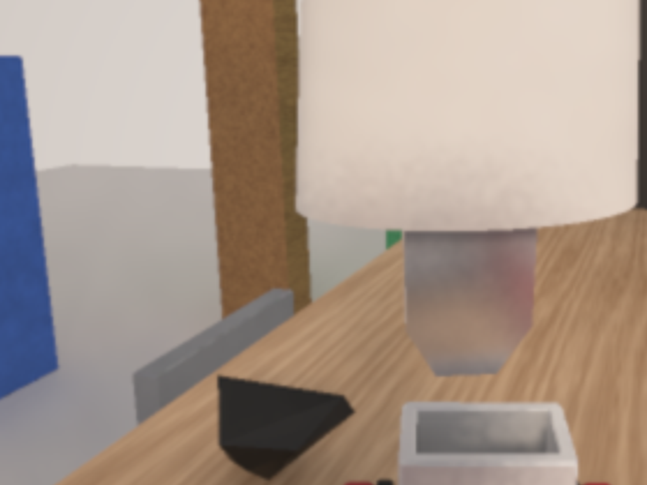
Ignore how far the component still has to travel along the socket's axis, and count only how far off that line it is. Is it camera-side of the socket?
No.
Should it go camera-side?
Yes.
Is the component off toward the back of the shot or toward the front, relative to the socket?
Toward the back
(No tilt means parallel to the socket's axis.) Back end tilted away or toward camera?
toward
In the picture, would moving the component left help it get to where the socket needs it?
No
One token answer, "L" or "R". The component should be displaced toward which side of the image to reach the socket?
R
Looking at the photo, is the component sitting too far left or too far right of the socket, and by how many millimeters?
Too far left, 2.5 mm
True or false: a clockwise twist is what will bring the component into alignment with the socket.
True
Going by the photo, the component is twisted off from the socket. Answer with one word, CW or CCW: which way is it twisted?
CCW
